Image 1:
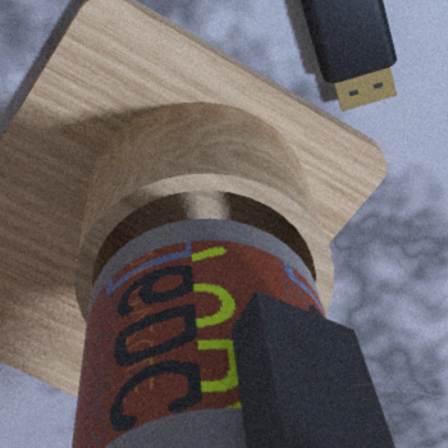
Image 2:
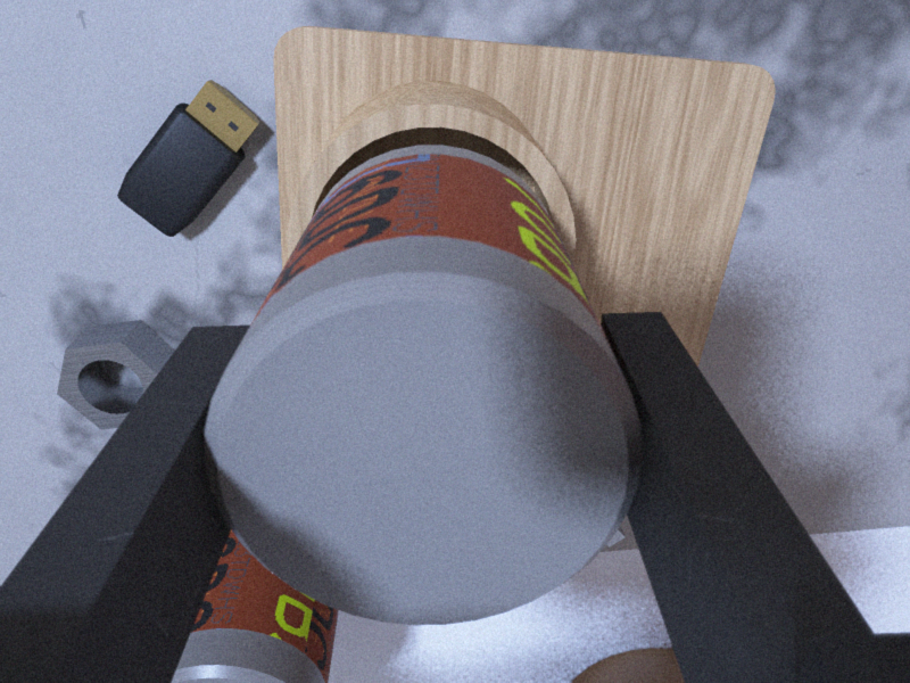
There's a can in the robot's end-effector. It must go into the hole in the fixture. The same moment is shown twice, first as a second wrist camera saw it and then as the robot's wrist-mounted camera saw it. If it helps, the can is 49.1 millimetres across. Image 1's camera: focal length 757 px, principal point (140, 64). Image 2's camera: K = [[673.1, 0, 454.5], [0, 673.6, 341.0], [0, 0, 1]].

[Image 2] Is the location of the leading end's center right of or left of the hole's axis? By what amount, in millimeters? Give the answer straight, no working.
0.0 mm
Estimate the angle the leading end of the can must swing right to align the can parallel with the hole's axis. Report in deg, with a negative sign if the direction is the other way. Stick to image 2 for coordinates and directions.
-1
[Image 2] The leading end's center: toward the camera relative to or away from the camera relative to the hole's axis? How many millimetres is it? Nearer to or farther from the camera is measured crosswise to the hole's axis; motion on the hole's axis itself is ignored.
Away, 0.5 mm
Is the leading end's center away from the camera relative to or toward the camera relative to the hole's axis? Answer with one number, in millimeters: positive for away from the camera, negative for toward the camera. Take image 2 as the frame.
0.5
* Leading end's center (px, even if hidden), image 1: (203, 310)
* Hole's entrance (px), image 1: (203, 285)
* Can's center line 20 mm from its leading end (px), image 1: (209, 381)
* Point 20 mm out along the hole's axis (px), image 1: (208, 351)
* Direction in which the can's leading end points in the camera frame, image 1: [0.02, -0.37, 0.93]
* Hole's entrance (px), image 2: (432, 254)
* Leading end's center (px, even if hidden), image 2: (433, 272)
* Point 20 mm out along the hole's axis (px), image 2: (433, 294)
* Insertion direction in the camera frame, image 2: [-0.03, -0.47, 0.88]
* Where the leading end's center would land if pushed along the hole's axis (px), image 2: (433, 256)
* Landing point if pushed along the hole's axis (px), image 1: (201, 284)
